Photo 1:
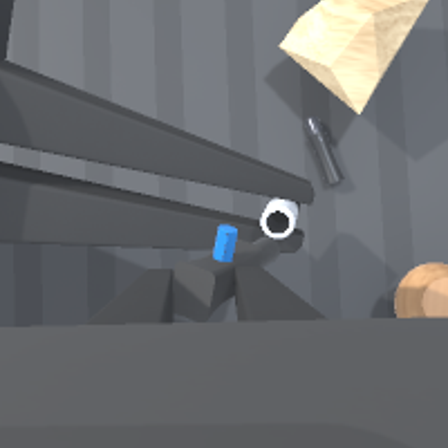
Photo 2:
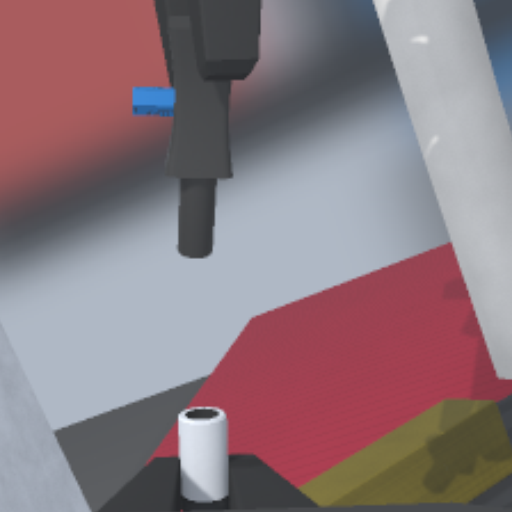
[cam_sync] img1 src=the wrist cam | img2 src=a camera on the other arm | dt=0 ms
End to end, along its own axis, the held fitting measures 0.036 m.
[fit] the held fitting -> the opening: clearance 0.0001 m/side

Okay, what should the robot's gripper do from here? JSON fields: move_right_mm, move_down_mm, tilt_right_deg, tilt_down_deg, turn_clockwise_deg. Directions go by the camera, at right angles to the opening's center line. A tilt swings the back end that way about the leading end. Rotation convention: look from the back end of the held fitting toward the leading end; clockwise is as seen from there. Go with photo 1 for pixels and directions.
{"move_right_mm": -0.1, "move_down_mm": 0.0, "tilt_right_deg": 19, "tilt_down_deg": -1, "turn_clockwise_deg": 0}

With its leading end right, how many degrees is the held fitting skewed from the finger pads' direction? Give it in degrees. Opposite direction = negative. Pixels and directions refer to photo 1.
29
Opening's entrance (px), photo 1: (277, 222)
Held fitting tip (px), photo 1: (268, 249)
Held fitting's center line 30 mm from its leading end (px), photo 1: (206, 283)
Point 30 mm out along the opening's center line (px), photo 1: (267, 249)
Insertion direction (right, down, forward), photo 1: [0.19, -0.21, 0.96]
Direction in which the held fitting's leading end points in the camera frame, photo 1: [0.50, -0.20, 0.84]
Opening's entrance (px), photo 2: (202, 414)
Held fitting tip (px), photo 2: (195, 251)
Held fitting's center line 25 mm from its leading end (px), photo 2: (201, 102)
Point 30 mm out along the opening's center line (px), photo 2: (195, 249)
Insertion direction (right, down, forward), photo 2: [0.05, 0.95, 0.31]
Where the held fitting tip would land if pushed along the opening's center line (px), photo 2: (201, 413)
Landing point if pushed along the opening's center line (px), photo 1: (278, 222)
